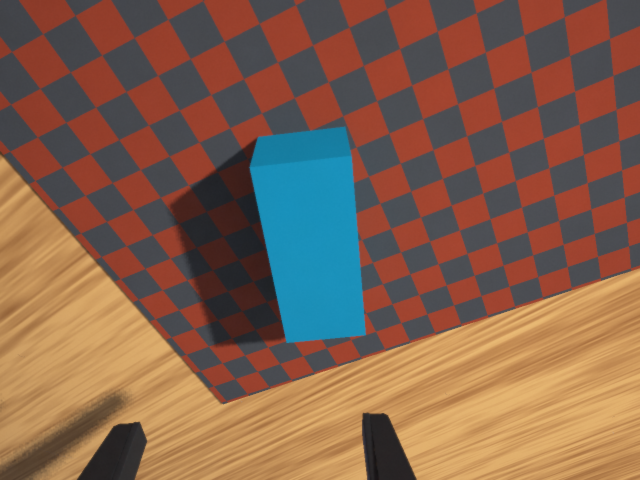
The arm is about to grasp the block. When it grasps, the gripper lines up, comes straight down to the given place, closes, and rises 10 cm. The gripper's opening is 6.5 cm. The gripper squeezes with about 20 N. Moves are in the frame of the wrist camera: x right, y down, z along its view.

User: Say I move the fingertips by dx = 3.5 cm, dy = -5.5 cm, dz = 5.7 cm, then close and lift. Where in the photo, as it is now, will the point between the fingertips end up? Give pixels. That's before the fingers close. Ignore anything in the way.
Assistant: (355, 240)

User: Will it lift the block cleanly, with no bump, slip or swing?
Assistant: No

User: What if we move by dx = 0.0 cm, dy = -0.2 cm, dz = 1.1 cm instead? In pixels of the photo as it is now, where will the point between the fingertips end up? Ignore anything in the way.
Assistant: (258, 404)

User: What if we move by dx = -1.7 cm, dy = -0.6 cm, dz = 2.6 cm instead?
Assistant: (215, 380)
